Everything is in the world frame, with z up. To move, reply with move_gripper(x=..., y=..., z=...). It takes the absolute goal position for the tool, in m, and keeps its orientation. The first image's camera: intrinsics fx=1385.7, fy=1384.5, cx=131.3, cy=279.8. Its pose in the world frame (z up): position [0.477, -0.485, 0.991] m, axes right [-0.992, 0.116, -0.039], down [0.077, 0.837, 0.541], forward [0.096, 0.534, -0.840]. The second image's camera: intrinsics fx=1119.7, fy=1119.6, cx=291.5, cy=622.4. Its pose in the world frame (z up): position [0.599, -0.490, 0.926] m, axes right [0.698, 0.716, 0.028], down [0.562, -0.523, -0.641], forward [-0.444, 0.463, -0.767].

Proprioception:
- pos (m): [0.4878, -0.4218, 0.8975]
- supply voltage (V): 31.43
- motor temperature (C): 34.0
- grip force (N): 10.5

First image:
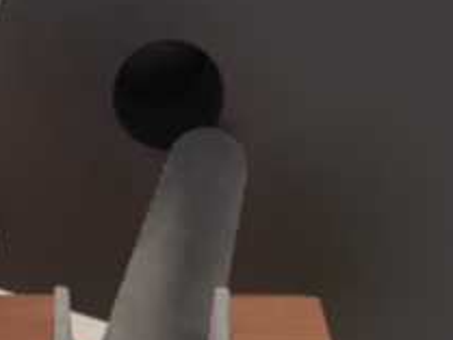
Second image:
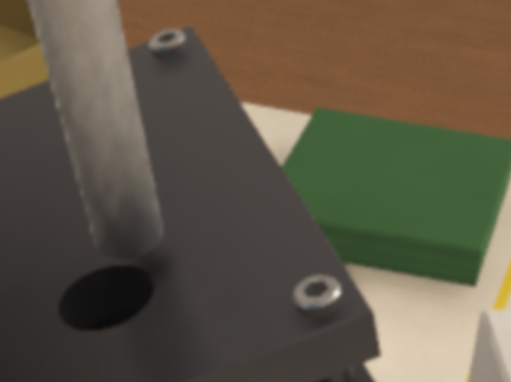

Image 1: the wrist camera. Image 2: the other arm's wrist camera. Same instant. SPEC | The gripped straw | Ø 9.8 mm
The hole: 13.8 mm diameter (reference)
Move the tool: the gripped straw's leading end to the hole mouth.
move_gripper(x=0.4918, y=-0.4295, z=0.8928)
